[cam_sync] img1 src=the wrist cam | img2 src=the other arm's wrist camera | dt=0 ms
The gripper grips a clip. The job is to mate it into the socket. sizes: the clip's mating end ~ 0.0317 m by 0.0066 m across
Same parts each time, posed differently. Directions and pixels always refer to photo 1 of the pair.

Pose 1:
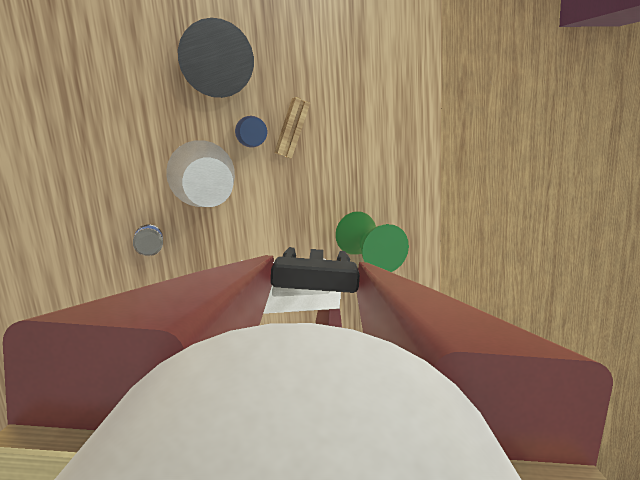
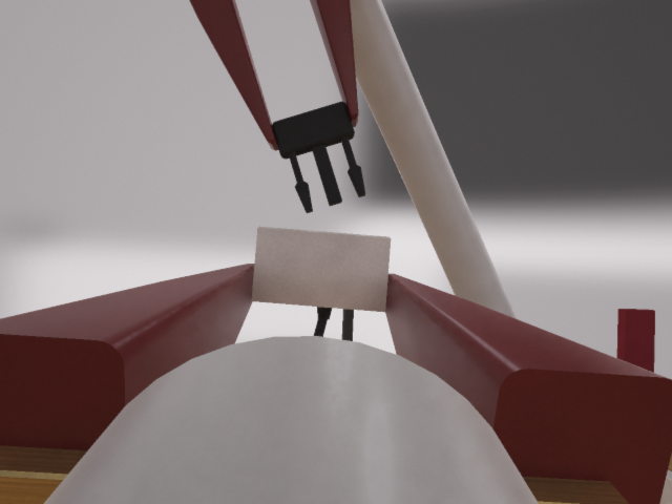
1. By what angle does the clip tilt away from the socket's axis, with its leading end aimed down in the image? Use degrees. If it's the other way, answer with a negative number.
4
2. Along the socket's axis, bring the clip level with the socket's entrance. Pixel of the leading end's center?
(306, 247)

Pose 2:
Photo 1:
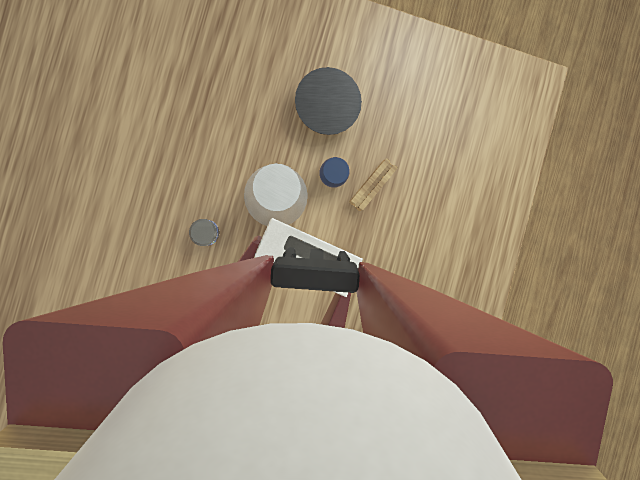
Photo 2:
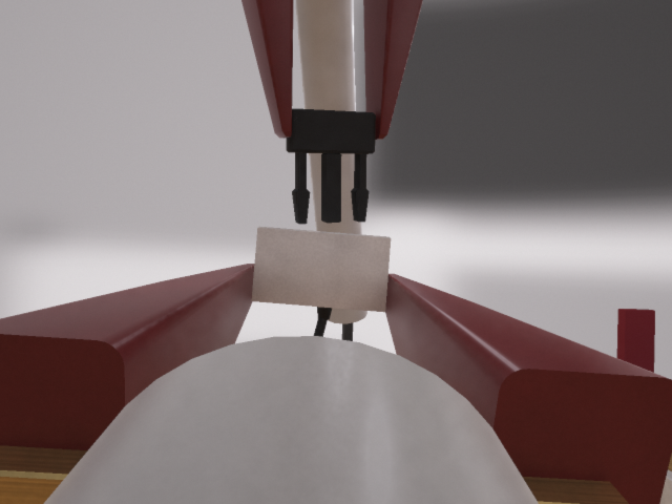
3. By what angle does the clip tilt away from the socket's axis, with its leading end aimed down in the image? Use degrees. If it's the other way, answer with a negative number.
-9
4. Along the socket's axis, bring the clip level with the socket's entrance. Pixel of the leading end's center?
(315, 255)
